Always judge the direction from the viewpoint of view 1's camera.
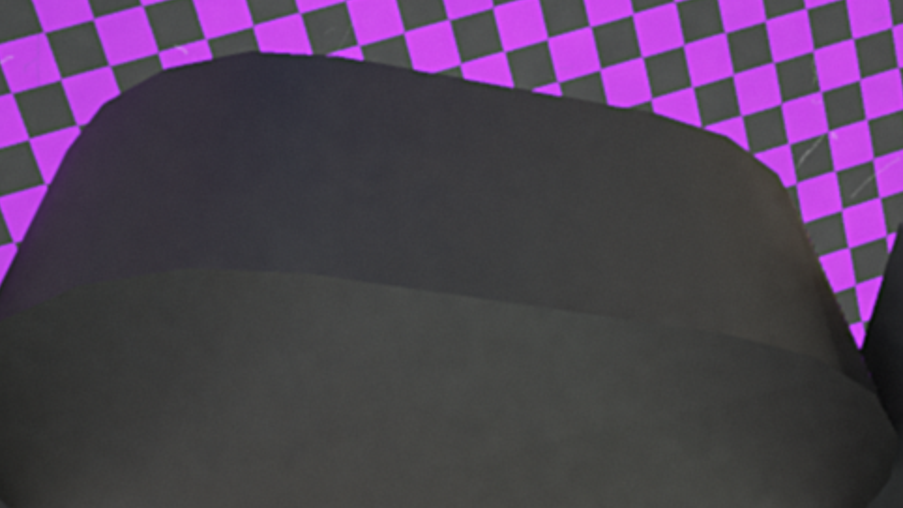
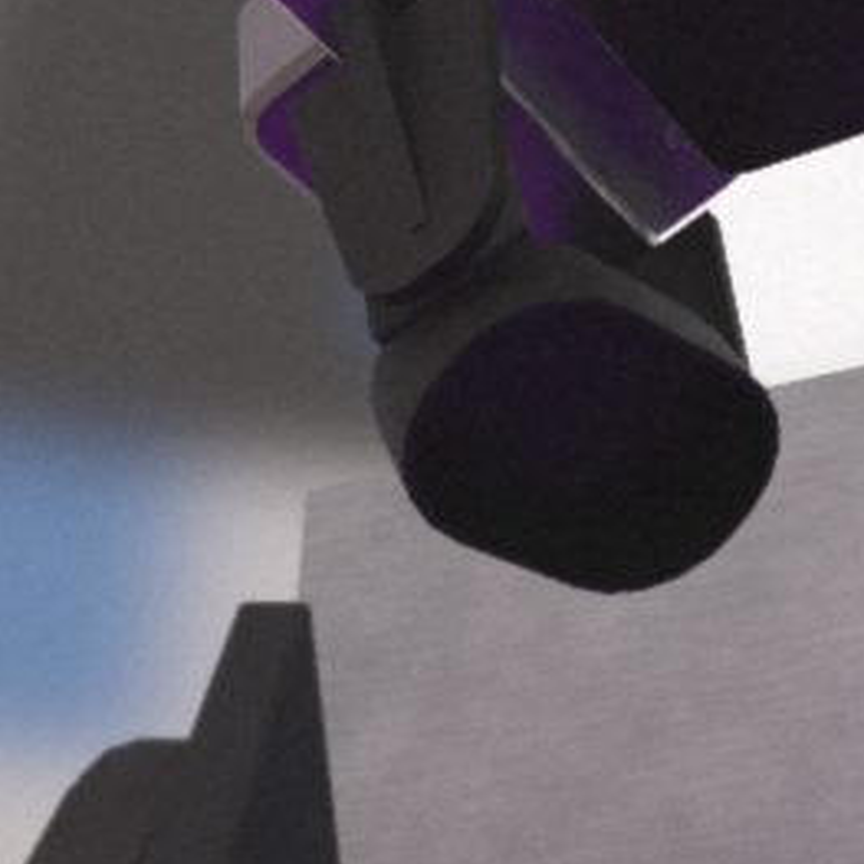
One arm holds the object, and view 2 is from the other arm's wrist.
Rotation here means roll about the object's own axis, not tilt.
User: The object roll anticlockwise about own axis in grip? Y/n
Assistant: no
